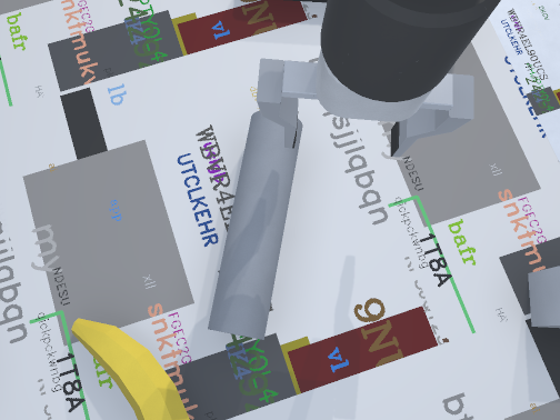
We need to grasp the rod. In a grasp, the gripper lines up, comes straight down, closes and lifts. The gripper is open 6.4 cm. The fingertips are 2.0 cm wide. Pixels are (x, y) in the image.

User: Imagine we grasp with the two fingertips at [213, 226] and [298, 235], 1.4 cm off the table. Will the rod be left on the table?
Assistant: No.
